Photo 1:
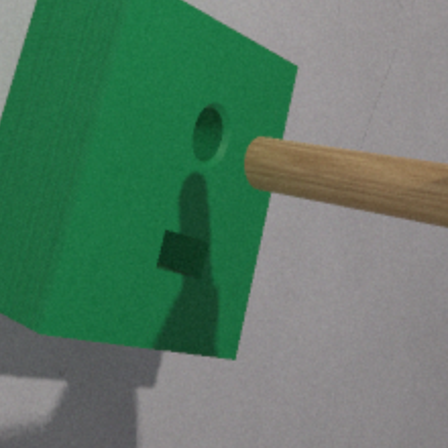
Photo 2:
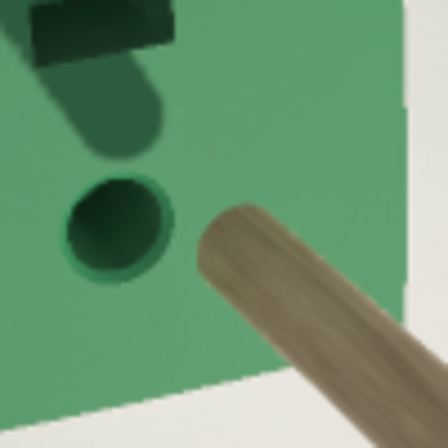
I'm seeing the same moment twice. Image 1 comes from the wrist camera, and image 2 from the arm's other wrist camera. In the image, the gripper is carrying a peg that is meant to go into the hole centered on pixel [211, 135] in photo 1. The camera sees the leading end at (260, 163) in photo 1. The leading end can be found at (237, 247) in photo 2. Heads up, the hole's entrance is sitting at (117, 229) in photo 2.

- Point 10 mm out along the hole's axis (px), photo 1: (263, 148)
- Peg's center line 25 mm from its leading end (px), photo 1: (416, 190)
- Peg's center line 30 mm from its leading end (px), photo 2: (427, 421)
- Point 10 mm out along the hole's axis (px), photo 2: (152, 273)
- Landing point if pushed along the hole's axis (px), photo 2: (182, 187)
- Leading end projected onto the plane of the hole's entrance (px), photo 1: (187, 143)
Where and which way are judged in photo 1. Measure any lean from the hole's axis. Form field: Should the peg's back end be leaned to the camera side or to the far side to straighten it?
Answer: The back end should be leaned 6.4° to the far side.
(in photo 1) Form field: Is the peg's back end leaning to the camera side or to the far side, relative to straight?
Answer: The back end leans 6.4° to the camera side.
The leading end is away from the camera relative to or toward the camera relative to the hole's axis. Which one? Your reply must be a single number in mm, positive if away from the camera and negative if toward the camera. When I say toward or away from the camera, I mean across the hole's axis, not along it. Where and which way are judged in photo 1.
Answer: -6.7
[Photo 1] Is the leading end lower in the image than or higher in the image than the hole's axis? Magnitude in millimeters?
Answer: Lower, 2.3 mm
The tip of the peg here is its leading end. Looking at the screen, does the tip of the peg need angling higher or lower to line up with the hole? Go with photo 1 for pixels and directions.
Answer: Higher
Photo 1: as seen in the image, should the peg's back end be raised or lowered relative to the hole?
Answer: it should be lowered.
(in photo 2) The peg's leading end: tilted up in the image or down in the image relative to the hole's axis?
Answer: Up
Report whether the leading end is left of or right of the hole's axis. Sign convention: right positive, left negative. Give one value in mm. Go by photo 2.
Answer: 5.9
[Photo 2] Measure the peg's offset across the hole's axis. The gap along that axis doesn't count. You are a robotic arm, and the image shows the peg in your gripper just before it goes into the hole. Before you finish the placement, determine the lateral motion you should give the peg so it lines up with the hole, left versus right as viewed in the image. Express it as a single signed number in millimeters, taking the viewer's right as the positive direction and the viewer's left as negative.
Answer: -5.9 mm
